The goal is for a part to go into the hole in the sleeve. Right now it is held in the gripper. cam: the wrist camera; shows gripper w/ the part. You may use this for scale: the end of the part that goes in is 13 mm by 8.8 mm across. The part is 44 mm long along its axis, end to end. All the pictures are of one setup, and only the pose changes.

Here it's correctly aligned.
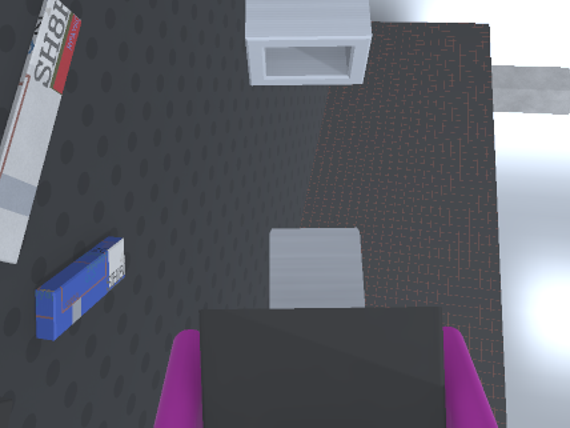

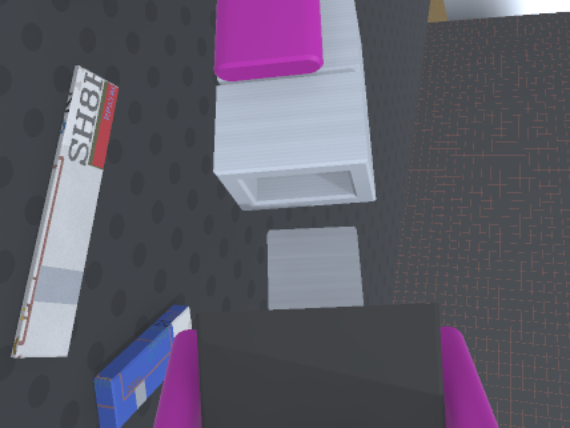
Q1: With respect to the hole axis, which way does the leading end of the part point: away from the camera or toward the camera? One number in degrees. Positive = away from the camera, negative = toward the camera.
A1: 0.1
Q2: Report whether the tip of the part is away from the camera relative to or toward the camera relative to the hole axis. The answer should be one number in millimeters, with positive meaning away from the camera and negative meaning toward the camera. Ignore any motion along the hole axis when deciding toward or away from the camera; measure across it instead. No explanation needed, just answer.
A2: 8.9
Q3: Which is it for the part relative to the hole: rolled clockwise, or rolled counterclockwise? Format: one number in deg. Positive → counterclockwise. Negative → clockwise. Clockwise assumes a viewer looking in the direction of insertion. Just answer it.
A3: -7.7
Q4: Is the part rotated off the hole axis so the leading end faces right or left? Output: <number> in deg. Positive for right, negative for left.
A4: -0.9
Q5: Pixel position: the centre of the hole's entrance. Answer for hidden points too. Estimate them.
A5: (299, 188)
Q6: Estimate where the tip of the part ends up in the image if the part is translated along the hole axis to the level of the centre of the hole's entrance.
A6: (310, 208)

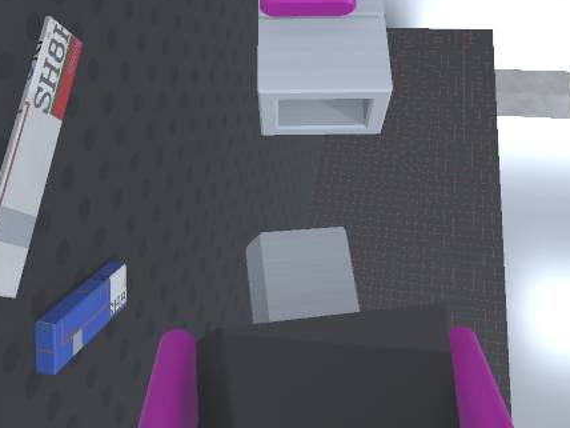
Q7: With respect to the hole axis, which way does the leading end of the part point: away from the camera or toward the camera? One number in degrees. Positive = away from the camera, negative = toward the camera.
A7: -4.4
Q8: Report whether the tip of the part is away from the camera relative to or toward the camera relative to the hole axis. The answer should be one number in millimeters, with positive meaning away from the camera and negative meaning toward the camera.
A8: -0.3
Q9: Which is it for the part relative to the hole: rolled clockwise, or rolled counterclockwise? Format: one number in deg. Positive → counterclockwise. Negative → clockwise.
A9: -16.3
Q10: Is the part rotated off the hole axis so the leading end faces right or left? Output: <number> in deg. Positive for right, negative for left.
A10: -6.7
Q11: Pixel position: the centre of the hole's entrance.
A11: (322, 114)
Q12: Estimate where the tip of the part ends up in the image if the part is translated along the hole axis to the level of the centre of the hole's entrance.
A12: (291, 114)

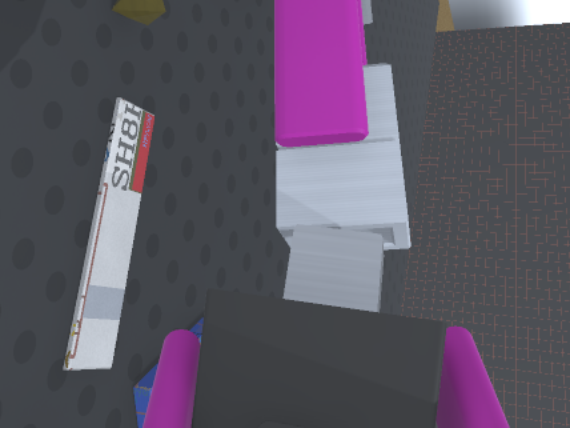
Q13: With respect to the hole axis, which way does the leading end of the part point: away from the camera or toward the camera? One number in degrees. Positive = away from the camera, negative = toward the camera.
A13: 1.8
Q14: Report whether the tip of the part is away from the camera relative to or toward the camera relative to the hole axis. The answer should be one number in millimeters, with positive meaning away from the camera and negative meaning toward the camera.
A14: -12.0
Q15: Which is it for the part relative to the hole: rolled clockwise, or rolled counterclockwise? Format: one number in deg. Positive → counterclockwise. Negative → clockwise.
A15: -2.5
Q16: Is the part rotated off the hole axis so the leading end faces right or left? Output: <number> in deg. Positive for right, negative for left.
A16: 9.8
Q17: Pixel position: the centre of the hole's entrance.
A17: (347, 239)
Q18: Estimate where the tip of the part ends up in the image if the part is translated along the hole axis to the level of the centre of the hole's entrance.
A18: (339, 218)

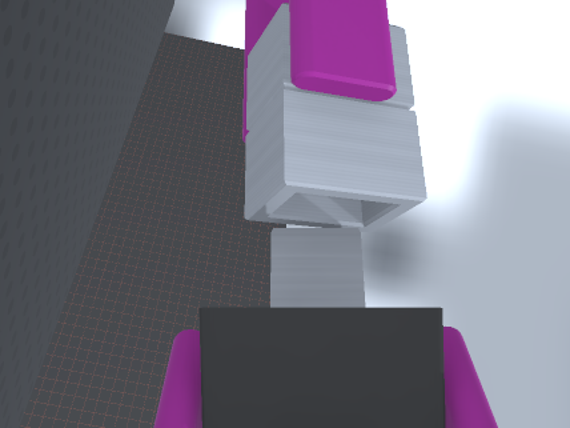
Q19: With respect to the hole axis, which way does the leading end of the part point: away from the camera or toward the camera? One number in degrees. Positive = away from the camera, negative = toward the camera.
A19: 0.3
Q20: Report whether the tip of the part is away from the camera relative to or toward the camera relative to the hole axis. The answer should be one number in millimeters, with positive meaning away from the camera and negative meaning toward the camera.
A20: 7.9
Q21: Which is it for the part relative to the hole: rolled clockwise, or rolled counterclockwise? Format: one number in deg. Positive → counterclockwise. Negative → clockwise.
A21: 21.1
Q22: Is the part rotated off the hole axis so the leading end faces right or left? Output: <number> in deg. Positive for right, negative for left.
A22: 0.6
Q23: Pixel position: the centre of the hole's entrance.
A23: (332, 211)
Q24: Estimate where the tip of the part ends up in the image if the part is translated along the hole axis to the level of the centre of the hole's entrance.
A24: (314, 227)

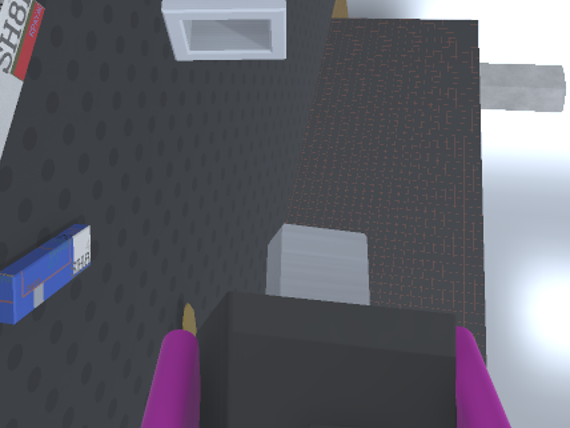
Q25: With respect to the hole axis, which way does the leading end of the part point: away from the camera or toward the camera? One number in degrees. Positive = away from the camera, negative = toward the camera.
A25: 3.2
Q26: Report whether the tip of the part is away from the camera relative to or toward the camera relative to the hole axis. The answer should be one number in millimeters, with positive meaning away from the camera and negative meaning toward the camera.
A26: 1.7
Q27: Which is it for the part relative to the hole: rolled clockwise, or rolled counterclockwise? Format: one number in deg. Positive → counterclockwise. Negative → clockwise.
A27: -15.2
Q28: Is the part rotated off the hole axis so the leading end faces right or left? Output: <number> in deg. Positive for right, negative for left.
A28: 2.4
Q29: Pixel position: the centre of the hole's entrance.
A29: (227, 37)
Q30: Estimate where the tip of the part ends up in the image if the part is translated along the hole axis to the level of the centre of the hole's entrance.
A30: (308, 42)

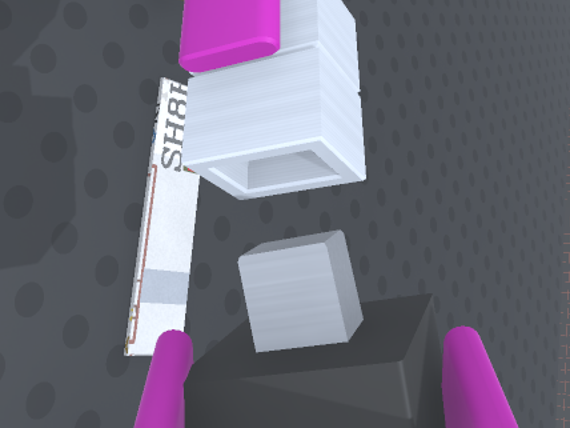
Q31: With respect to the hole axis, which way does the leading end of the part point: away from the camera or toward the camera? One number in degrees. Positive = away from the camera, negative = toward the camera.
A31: -23.6
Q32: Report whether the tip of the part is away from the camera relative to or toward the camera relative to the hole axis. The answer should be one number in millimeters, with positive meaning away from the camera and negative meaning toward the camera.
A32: 4.7
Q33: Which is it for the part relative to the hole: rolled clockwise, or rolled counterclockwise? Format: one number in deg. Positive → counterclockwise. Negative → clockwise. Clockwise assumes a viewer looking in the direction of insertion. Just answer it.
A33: -2.6
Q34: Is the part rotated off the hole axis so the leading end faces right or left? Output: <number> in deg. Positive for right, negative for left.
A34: -12.5
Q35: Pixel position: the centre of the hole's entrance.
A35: (275, 173)
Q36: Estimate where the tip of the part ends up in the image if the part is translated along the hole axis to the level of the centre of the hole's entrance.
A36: (290, 185)

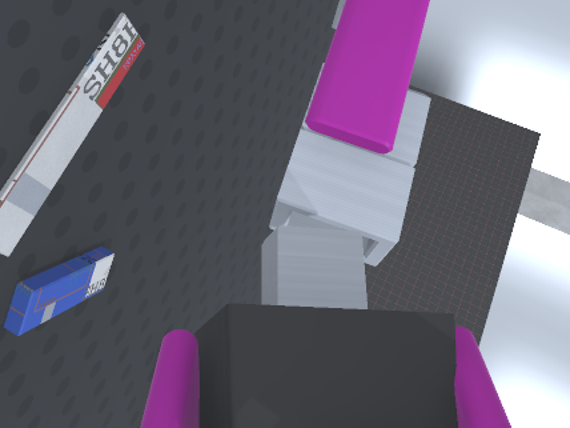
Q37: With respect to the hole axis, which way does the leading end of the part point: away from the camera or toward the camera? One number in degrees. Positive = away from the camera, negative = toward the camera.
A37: -1.1
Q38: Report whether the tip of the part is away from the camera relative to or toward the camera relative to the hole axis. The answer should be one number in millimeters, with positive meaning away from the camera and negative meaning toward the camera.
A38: -15.5
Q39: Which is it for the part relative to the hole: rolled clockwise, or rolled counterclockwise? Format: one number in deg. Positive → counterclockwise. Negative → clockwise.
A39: -10.7
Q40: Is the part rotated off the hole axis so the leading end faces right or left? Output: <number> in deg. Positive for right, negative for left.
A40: -18.7
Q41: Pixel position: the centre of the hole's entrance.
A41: (328, 235)
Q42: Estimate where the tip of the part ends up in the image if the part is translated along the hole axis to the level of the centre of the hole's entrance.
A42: (321, 199)
